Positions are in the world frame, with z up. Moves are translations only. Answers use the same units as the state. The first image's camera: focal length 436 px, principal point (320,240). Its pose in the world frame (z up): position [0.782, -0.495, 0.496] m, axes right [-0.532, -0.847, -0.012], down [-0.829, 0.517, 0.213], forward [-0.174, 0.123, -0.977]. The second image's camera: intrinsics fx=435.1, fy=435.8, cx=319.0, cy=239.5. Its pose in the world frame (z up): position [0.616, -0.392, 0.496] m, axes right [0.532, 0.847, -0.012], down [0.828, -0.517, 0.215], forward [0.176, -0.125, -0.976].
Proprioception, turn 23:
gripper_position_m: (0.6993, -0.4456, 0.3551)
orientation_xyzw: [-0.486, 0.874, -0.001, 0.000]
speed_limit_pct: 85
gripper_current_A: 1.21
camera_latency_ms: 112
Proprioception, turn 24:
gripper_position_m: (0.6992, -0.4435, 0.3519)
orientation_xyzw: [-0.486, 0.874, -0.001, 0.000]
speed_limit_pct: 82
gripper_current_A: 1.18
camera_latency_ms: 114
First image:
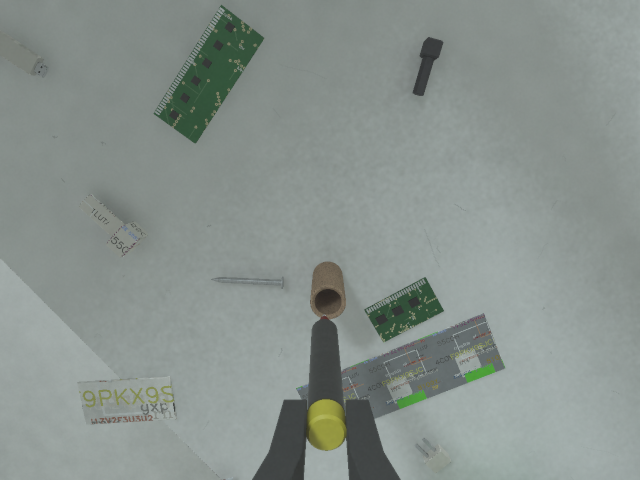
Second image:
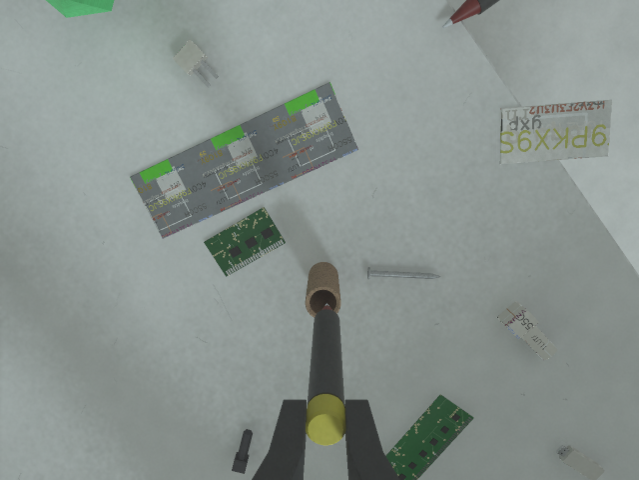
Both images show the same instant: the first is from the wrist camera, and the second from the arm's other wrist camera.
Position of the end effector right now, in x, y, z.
(0.6992, -0.4435, 0.3519)

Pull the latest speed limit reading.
82%

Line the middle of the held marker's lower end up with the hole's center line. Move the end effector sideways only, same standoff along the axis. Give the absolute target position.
(0.7010, -0.4475, 0.3519)

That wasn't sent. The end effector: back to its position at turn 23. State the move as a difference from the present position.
(0.0001, -0.0021, 0.0032)
